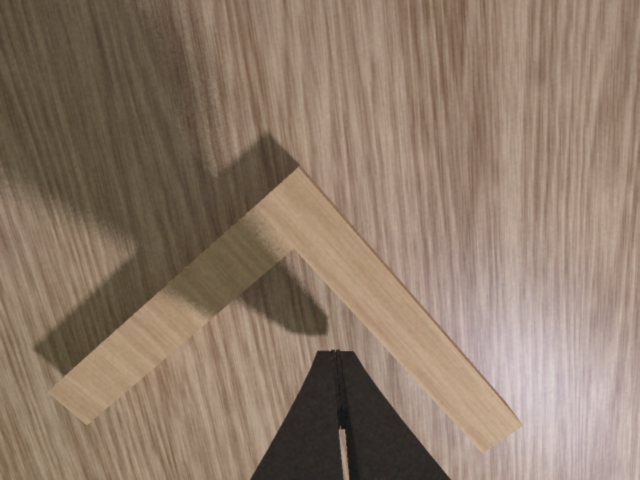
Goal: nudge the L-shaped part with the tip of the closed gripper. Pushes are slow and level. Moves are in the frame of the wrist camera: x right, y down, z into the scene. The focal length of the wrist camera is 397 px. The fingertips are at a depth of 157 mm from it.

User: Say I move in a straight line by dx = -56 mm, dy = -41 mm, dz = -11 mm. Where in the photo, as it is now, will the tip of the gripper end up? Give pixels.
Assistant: (183, 256)

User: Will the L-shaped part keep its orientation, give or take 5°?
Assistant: Yes.

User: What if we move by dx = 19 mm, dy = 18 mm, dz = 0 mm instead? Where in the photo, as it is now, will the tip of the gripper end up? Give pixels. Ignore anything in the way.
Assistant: (383, 403)

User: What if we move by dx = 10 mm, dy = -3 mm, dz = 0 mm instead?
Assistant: (360, 350)
